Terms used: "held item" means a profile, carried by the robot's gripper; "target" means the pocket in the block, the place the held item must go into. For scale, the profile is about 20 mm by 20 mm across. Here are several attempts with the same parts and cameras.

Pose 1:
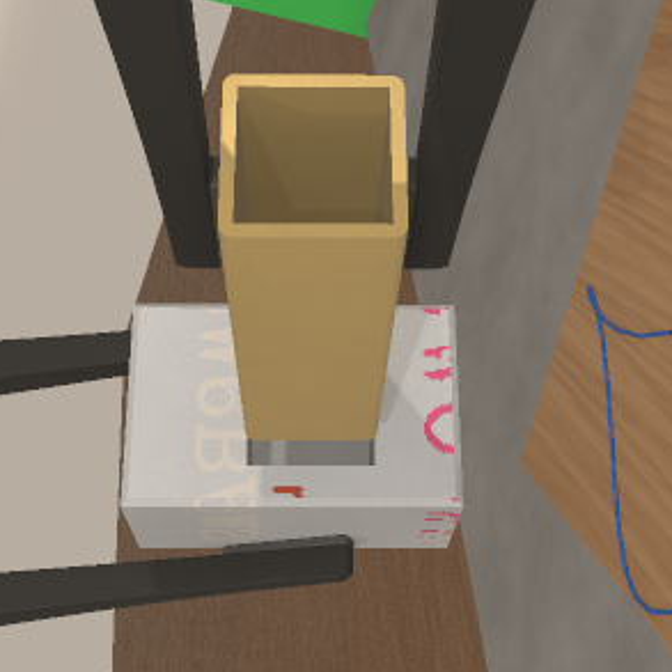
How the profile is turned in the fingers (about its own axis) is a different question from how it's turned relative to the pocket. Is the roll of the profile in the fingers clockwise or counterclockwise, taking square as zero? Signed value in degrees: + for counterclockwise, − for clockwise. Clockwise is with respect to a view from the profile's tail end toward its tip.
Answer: 0.0

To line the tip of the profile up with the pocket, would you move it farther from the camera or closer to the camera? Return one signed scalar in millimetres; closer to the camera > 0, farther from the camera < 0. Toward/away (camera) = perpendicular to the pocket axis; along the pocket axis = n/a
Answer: 0

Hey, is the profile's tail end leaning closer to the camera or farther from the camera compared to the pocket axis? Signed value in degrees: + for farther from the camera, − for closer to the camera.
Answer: 0.0

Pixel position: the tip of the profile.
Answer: [311, 377]

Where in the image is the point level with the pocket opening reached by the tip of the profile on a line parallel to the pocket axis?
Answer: [311, 404]

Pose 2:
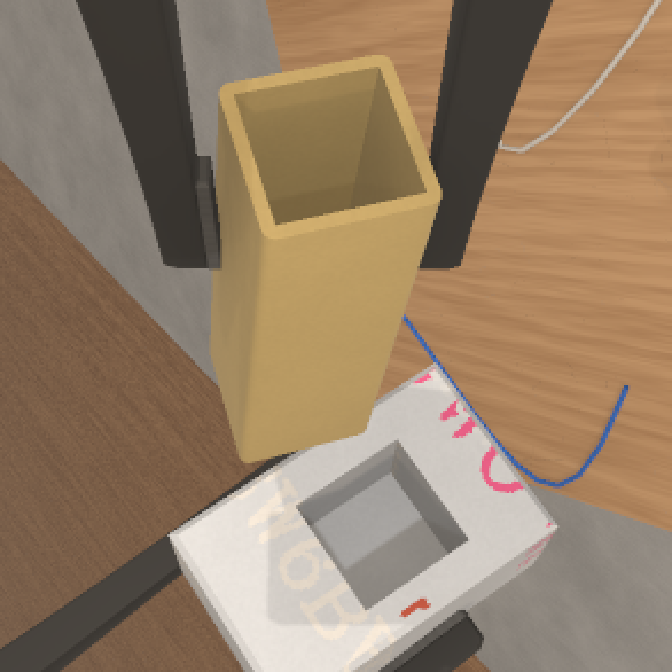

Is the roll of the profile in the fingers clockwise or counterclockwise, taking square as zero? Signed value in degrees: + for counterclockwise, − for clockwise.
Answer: 16.7

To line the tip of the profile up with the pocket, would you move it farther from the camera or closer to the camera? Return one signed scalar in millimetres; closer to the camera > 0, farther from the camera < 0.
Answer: 14

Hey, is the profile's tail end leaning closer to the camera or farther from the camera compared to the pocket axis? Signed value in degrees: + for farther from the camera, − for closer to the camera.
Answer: 2.9

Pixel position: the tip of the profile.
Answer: [287, 388]

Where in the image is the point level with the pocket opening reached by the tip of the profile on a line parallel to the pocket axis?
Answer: [289, 434]
